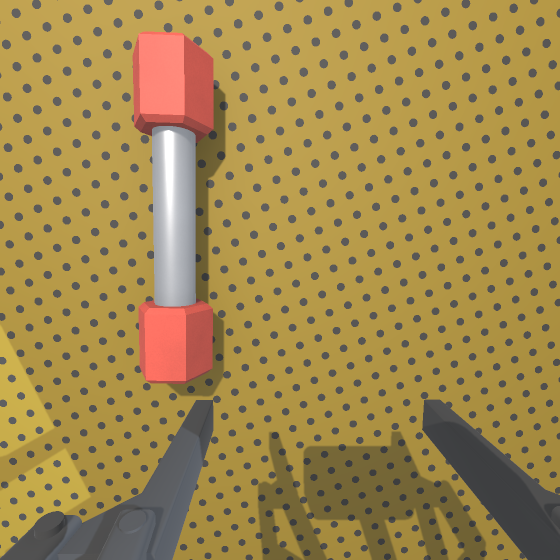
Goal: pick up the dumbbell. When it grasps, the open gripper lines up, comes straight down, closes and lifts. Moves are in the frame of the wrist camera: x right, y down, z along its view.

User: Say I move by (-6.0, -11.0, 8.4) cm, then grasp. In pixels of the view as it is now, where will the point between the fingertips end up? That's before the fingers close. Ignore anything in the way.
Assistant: (204, 178)

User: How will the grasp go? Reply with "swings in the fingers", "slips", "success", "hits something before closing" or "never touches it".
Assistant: swings in the fingers

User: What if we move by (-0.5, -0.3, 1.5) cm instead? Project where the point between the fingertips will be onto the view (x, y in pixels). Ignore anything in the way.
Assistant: (301, 391)

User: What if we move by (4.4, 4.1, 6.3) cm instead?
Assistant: (385, 441)

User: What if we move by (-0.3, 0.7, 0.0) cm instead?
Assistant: (309, 435)

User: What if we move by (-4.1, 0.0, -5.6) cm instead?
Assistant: (129, 548)
